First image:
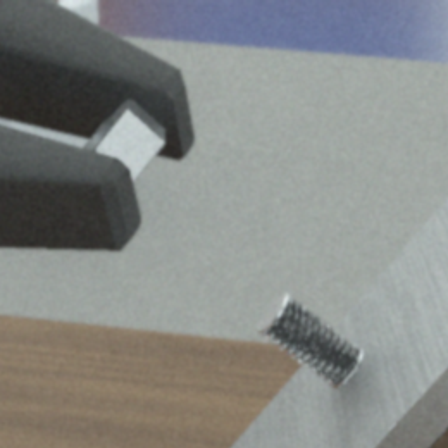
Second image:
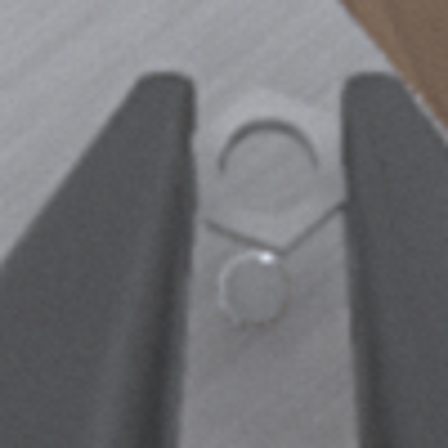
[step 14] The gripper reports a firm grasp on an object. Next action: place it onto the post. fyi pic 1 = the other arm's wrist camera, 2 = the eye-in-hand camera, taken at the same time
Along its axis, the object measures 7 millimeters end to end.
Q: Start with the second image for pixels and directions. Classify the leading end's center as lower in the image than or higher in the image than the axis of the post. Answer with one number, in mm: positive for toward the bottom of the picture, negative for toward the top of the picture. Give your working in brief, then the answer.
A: Leading end at x=268, y=179, post at x=254, y=289
Gap along the axis ≈ 30.3 mm
Pushed straight on, it lands at x=260, y=201
Its miss has a component of 88.0 px toward the top of the picture
Scale that way ≈ 9.35 px/mm
Offset = 88.0 / 9.35 = 9.4 mm
Answer: -9.4
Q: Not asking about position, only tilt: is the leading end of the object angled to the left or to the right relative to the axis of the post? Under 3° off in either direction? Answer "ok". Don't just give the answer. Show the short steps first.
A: Leading end at x=268, y=179
10 mm back along its center line: x=268, y=159
If it were straight, that would be at x=272, y=169
The difference has a component of 3.3 px to the left
At about 11.48 px/mm, that's 3.3 / 11.48 = 0.3 mm
Its rear end leans asin(0.3 / 10) = 2° that way, so its leading end points to the right
Answer: ok
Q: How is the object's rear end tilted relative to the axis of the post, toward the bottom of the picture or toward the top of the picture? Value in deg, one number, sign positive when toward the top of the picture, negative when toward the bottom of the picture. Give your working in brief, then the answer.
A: Leading end at x=268, y=179
10 mm back along its center line: x=268, y=159
If it were straight, that would be at x=272, y=169
The difference has a component of 9.7 px toward the top of the picture
At about 11.62 px/mm, that's 9.7 / 11.62 = 0.8 mm
Its rear end leans asin(0.8 / 10) = 5° that way, so its leading end points toward the bottom of the picture
Answer: 5
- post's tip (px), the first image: x=271, y=312
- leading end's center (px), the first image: x=136, y=169
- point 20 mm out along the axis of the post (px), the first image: x=167, y=235
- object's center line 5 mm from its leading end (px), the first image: x=108, y=145
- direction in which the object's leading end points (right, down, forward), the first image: [0.69, 0.59, 0.41]
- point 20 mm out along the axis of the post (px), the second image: x=259, y=285
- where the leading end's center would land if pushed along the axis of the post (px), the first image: x=300, y=293
